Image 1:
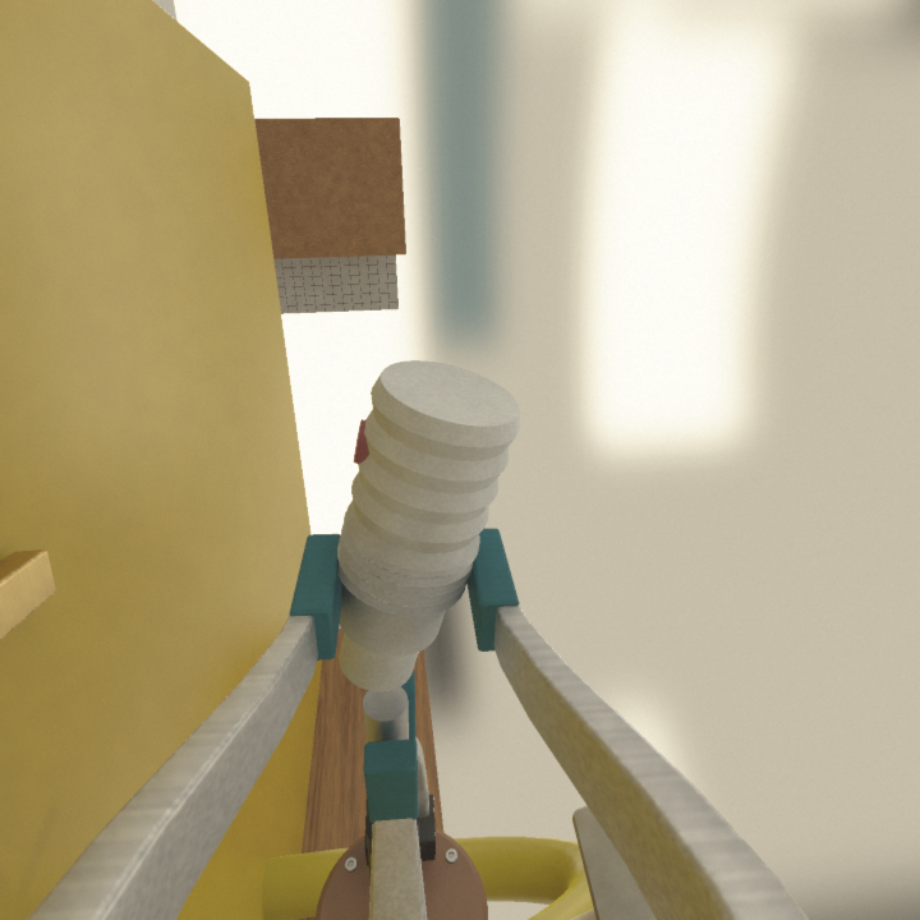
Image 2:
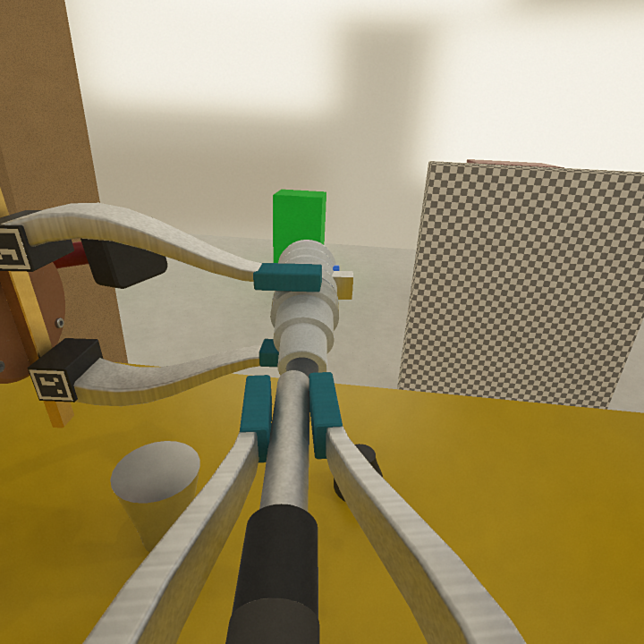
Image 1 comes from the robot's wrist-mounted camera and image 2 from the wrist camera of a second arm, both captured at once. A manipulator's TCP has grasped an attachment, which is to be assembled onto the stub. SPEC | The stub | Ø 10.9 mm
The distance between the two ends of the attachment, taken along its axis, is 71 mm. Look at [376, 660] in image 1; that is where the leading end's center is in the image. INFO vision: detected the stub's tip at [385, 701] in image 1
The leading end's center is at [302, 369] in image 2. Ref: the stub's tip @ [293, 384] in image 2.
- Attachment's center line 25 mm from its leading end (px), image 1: [398, 581]
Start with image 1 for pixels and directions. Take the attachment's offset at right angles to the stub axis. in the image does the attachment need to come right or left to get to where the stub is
right
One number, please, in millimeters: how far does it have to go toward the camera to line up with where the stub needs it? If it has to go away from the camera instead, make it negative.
+2.5 mm
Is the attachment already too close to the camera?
No
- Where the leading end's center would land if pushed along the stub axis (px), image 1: [378, 693]
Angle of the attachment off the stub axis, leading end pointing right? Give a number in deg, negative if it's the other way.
-13
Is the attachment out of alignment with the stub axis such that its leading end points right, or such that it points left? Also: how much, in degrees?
13° left
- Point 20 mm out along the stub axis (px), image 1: [382, 644]
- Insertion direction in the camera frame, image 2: [0.01, 0.45, -0.90]
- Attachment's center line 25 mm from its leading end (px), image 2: [304, 324]
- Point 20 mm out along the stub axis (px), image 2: [296, 353]
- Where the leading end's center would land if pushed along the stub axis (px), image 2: [301, 388]
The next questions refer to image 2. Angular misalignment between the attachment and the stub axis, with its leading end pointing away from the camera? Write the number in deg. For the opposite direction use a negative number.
13
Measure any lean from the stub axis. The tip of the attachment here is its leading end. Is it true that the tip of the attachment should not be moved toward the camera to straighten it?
No
